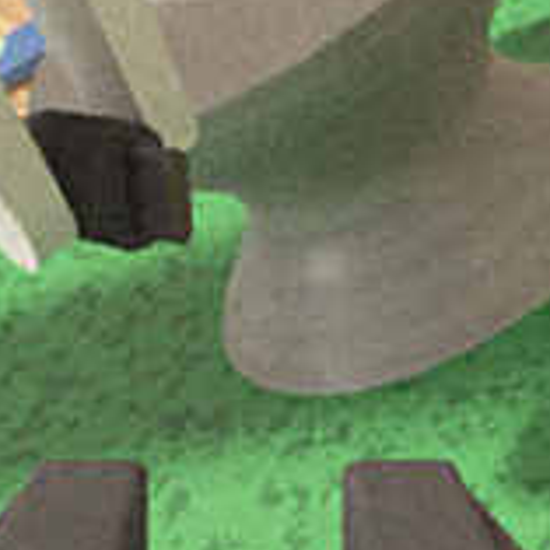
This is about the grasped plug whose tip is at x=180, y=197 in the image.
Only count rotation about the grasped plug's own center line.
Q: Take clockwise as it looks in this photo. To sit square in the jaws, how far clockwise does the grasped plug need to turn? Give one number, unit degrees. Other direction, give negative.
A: -27
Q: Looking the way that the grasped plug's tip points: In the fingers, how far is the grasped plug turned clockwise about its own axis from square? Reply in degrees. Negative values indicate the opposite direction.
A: -27
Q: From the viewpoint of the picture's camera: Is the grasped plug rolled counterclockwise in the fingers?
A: No
